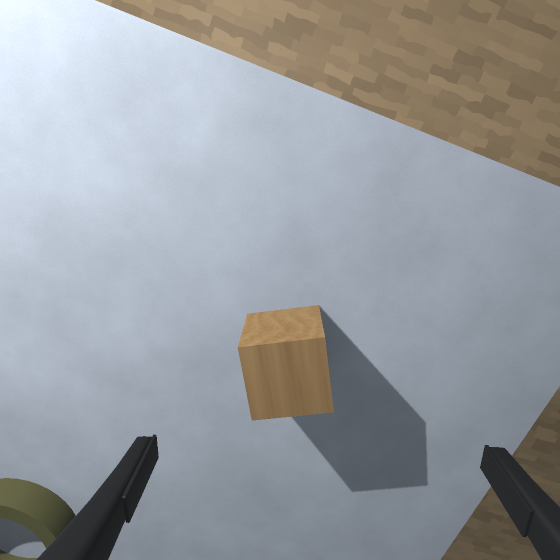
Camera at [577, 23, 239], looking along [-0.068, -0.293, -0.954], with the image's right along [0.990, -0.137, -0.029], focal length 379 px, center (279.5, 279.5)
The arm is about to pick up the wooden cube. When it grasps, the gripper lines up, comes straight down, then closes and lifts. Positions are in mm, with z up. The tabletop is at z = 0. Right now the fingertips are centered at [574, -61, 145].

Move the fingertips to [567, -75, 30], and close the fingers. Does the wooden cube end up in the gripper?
Yes.

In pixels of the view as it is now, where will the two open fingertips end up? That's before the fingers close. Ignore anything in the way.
[215, 331] and [377, 335]
